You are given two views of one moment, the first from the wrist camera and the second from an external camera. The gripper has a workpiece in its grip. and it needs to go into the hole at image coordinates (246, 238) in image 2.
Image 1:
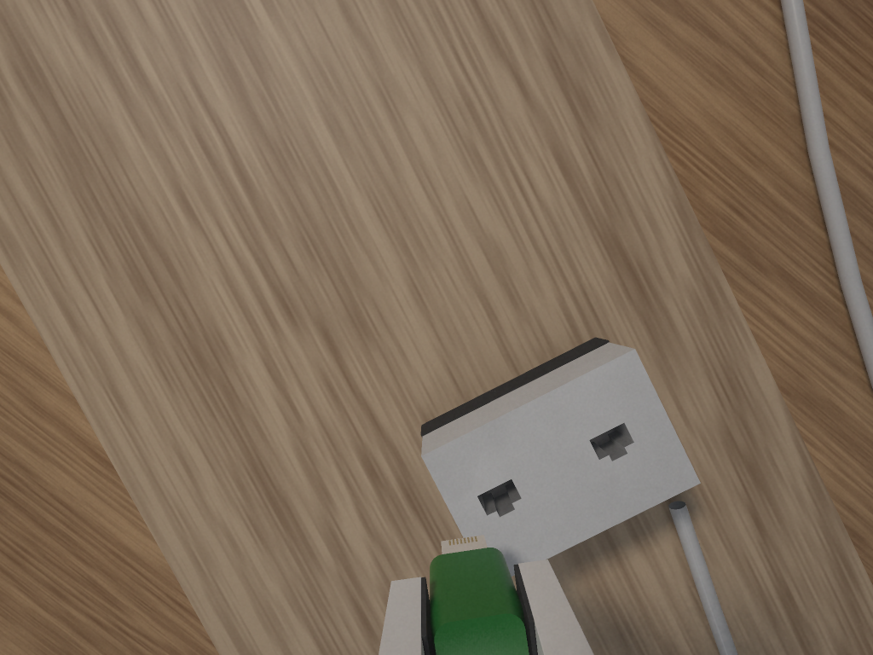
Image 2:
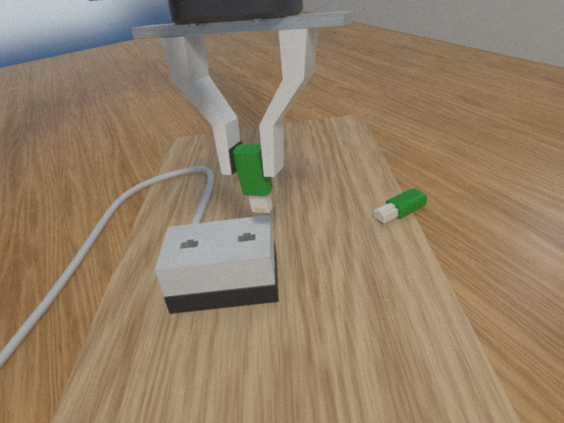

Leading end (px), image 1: [464, 549]
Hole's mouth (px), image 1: [499, 497]
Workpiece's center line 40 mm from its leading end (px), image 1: [479, 635]
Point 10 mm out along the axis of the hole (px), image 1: [503, 510]
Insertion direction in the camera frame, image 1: [0.00, -0.06, 1.00]
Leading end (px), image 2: [262, 209]
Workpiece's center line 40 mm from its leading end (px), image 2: [249, 155]
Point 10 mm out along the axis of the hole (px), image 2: [244, 225]
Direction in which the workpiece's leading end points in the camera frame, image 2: [0.16, 0.78, 0.60]
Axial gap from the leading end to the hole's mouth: 20.6 mm
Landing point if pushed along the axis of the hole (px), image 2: [267, 235]
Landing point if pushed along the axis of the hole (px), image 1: [459, 517]
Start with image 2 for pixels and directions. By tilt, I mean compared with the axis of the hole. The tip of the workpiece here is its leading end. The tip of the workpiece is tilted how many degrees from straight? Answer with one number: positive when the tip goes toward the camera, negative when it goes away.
-4°
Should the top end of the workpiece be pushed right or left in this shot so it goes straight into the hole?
Right.
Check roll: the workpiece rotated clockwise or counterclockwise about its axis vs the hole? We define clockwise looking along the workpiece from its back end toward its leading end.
Clockwise
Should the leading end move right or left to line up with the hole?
Left
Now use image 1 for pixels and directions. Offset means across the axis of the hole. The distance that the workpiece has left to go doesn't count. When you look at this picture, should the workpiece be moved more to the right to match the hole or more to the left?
right
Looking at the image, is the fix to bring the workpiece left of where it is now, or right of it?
The fix is to bring it right.
